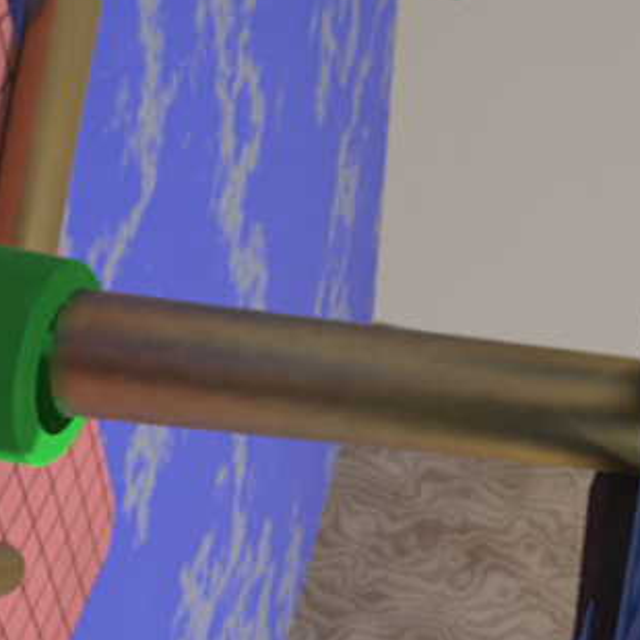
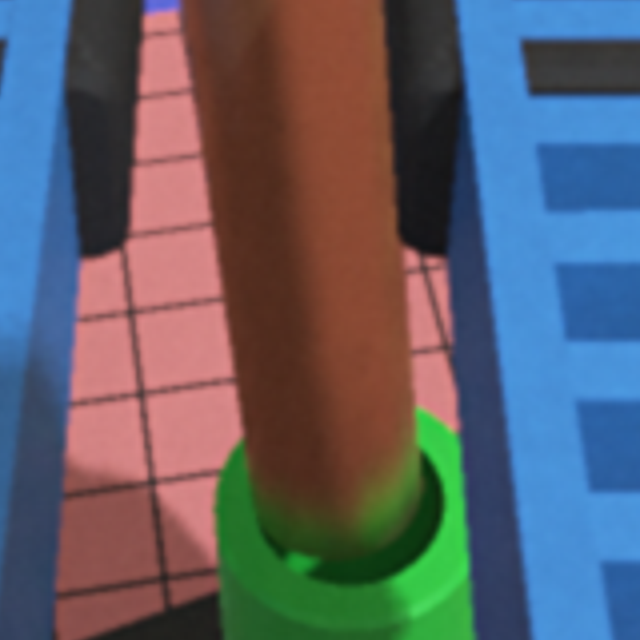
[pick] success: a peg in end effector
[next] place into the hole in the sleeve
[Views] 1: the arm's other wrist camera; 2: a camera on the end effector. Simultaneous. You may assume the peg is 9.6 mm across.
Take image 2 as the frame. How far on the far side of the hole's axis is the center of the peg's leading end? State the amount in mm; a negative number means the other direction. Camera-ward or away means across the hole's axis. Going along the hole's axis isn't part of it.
+0.6
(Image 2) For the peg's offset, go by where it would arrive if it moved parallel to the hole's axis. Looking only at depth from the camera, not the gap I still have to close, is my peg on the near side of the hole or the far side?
It's on the far side.
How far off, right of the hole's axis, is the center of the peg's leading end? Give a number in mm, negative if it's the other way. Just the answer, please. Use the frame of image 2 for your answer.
-0.8
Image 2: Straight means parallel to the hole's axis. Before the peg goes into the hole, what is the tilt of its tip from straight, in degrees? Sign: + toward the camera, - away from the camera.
+2°
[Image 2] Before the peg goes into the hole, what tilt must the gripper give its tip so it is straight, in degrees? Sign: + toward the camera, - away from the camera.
-2°
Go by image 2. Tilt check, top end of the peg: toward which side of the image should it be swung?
Right
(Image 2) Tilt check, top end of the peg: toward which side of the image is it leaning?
Left
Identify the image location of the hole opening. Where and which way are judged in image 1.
(67, 364)
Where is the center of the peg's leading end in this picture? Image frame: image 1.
(76, 352)
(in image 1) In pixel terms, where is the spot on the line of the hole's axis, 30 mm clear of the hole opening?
(477, 433)
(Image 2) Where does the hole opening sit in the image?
(349, 499)
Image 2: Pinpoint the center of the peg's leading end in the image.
(335, 485)
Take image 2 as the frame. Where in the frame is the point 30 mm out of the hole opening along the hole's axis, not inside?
(343, 124)
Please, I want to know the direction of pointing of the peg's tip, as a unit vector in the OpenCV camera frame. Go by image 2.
[0.08, 0.82, 0.57]
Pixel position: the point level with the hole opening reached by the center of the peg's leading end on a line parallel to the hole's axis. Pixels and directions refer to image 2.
(336, 490)
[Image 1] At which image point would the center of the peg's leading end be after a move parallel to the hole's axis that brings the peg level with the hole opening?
(69, 351)
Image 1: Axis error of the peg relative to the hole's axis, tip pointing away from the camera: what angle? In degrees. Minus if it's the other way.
0
